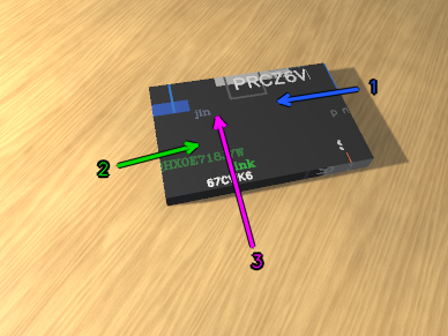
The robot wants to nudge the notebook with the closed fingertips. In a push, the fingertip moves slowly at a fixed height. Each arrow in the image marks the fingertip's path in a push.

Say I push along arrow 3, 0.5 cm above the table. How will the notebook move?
It slides, and turns clockwise by about 35° (seen from above).
